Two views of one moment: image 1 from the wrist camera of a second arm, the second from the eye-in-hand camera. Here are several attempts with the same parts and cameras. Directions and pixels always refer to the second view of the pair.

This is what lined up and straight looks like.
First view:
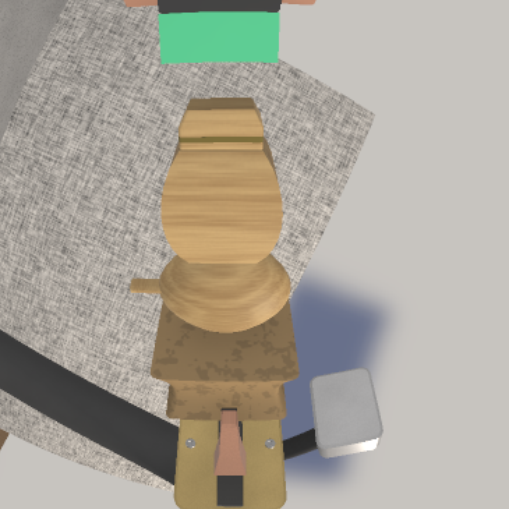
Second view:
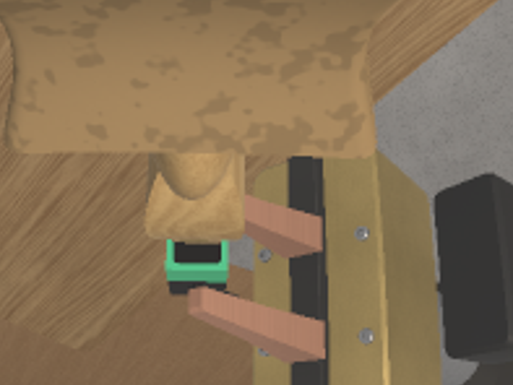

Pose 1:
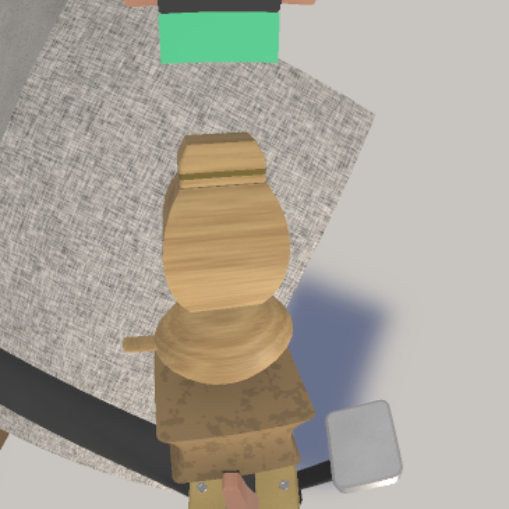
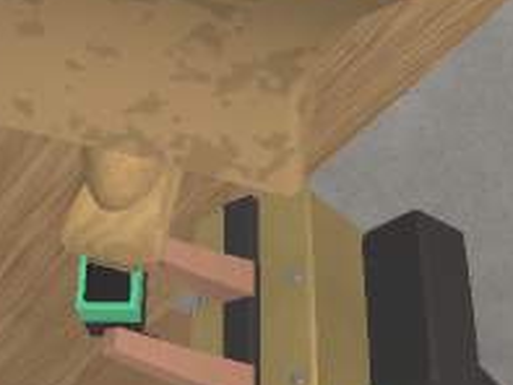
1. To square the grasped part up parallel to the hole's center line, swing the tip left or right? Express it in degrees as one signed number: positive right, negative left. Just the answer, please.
9
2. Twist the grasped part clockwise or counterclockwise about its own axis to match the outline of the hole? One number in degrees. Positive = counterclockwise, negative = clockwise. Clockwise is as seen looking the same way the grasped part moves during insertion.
10
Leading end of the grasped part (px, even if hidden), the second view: (122, 239)
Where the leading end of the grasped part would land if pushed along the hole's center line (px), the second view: (129, 267)
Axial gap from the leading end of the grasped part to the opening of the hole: 16.4 mm

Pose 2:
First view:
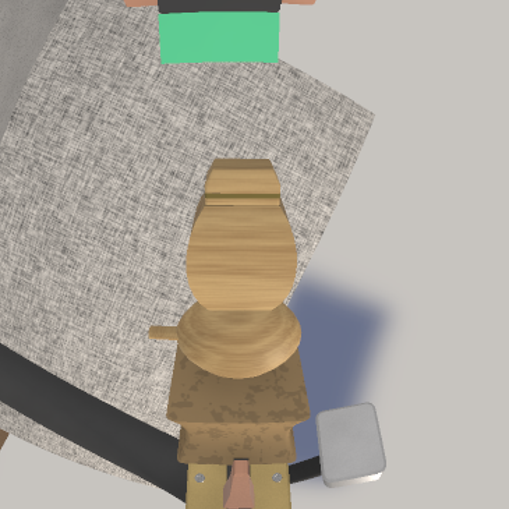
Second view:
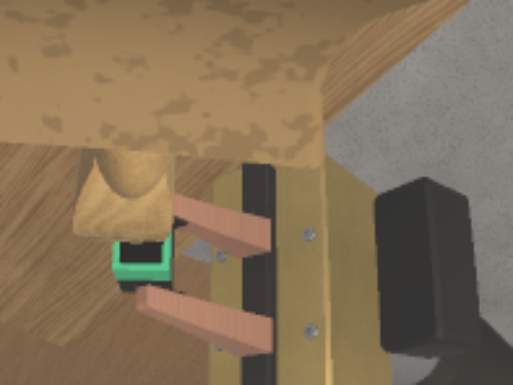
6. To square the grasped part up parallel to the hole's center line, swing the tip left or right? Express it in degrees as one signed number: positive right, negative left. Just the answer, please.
9
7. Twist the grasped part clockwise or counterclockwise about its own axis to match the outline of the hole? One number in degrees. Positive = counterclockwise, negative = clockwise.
0
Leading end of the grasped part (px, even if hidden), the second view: (119, 211)
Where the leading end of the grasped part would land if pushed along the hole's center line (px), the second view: (131, 248)
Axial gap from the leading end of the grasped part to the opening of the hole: 26.4 mm
